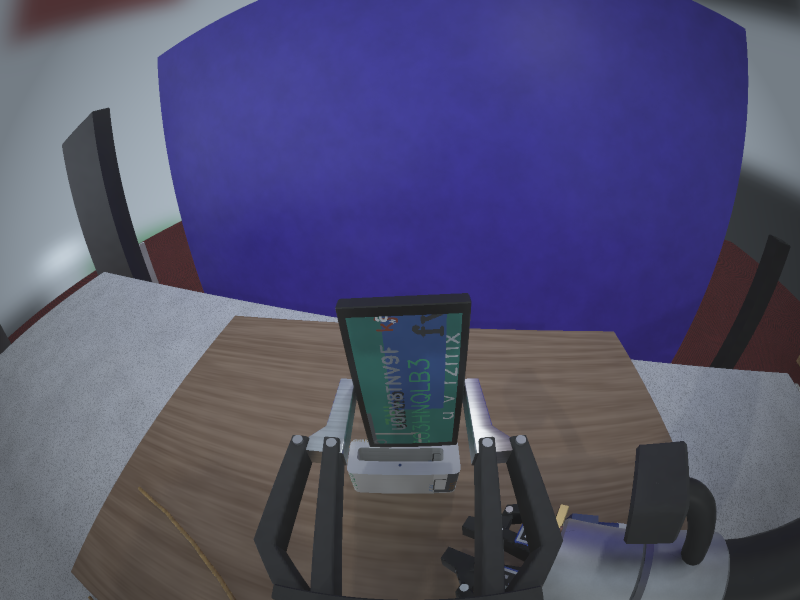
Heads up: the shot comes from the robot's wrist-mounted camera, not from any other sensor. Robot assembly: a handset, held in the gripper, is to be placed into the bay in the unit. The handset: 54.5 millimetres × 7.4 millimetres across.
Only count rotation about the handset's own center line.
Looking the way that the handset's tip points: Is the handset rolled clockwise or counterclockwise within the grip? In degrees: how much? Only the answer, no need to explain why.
0 degrees

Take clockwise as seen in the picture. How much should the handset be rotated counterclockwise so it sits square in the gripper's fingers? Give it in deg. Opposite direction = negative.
0
